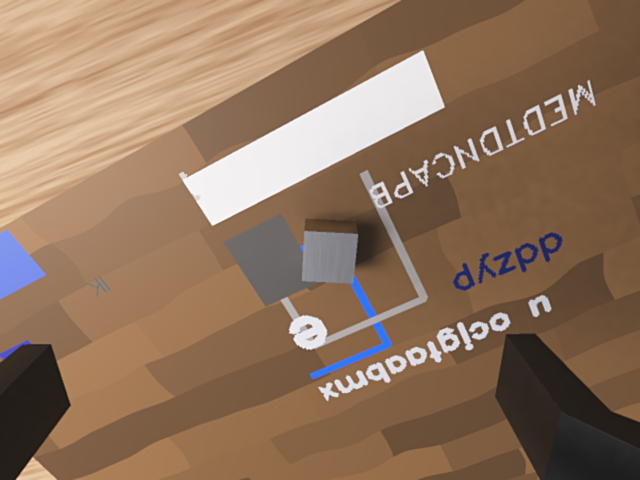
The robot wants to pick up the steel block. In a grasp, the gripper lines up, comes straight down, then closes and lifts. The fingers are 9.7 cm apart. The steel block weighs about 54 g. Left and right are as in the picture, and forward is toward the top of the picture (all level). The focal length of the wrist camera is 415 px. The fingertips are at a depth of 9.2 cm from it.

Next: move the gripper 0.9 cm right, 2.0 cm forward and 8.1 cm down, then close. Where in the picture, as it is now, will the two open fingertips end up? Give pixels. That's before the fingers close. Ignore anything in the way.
(194, 190) and (447, 184)

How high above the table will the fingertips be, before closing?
1.2 cm

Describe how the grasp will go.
The fingers miss it, and close on air.
